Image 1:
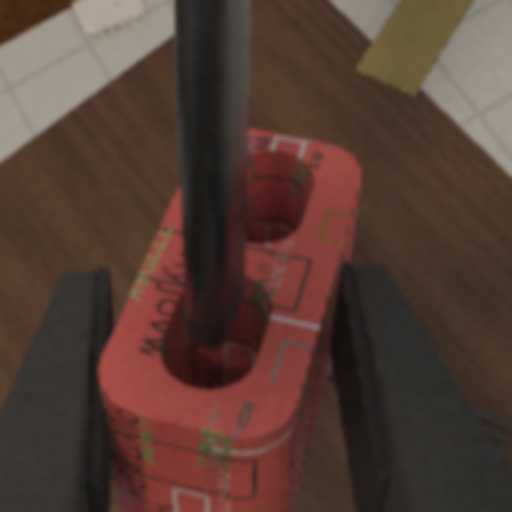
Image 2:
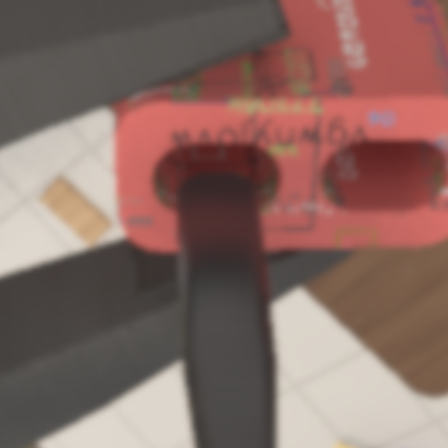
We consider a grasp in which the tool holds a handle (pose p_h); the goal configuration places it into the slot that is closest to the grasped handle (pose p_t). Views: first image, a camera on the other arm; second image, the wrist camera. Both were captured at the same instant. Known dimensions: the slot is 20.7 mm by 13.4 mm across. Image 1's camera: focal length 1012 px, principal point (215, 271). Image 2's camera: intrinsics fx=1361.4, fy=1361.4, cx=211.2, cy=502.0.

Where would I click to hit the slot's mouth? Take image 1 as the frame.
(216, 327)
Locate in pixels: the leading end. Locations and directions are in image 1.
(216, 327)
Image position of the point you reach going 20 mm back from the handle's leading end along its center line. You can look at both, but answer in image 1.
(215, 225)
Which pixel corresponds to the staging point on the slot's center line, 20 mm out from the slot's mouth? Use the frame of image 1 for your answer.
(215, 226)
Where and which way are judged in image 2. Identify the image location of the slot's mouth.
(216, 180)
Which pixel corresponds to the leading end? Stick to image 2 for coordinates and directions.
(216, 180)
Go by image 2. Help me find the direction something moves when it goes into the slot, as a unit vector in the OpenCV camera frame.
[-0.04, -0.71, 0.70]
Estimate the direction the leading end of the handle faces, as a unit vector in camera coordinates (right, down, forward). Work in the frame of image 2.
[-0.04, -0.71, 0.70]
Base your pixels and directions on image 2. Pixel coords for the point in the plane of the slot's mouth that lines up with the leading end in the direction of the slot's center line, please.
(216, 180)
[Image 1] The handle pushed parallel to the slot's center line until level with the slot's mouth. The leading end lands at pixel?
(216, 327)
